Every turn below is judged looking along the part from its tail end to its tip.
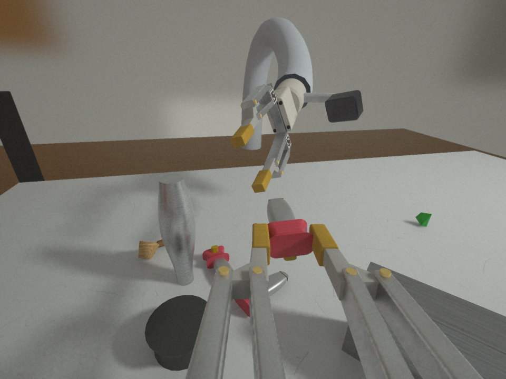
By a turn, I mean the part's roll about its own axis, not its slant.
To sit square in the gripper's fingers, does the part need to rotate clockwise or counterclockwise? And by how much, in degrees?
clockwise, 5.7°
